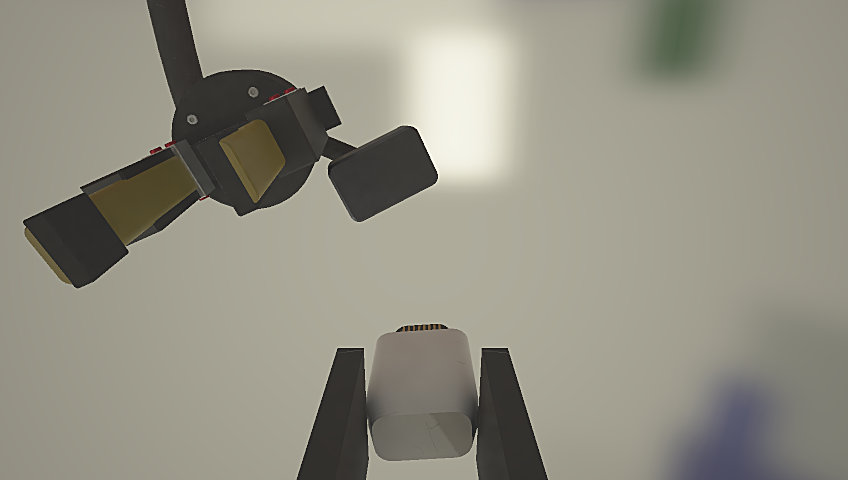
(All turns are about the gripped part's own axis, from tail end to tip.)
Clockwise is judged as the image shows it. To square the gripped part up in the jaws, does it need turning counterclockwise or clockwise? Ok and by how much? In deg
Clockwise, 4°

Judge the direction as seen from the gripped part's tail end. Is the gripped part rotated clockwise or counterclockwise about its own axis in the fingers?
Counterclockwise

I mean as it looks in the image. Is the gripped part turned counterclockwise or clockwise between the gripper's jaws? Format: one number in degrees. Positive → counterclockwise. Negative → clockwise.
4
